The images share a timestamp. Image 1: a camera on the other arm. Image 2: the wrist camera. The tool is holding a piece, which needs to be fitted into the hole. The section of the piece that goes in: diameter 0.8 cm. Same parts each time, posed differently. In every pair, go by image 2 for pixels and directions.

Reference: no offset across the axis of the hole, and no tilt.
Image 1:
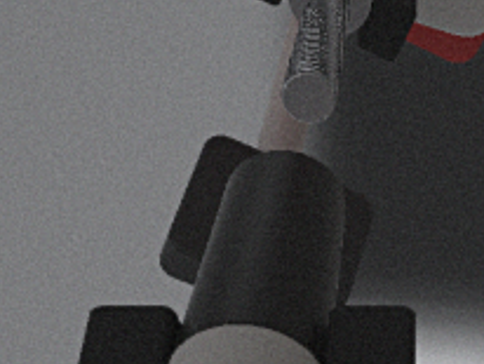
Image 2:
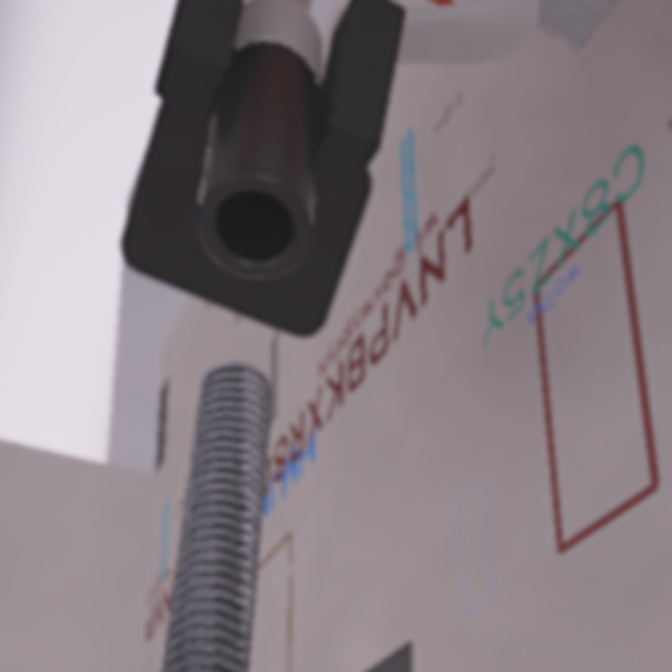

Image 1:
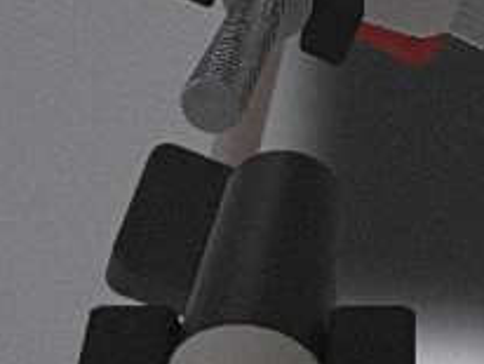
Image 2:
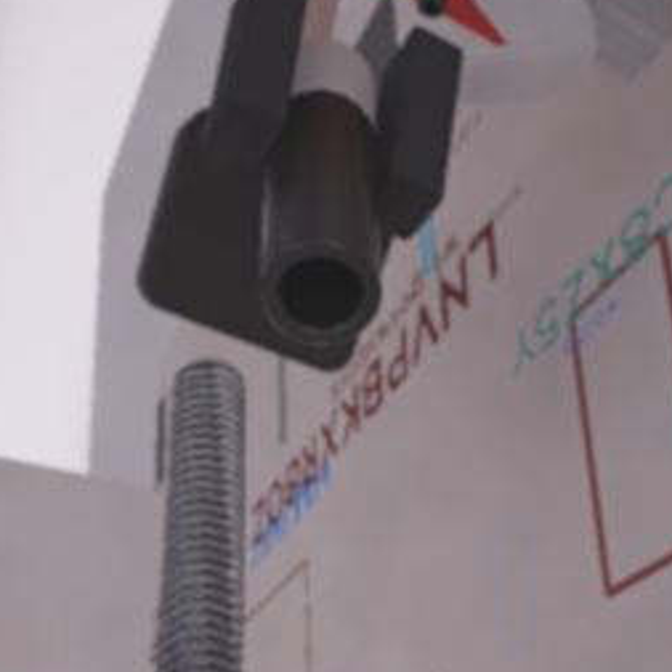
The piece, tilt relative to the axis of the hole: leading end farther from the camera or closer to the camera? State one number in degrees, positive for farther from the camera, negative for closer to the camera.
0
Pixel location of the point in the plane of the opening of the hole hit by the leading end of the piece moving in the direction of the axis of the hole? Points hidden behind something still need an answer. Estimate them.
[217, 296]

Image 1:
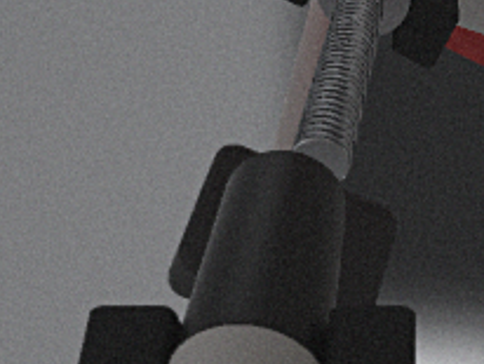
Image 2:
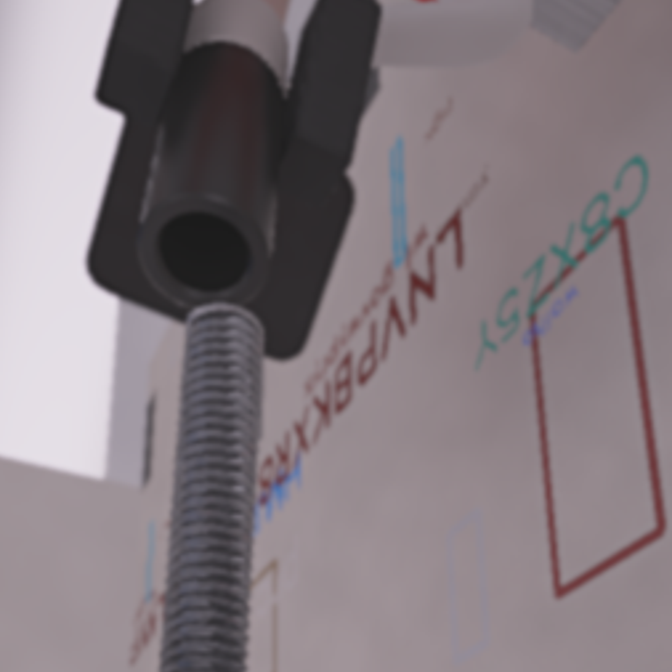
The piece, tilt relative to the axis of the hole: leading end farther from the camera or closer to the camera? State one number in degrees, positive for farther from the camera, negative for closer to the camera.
-11
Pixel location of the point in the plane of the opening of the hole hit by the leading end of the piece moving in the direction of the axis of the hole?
[233, 258]
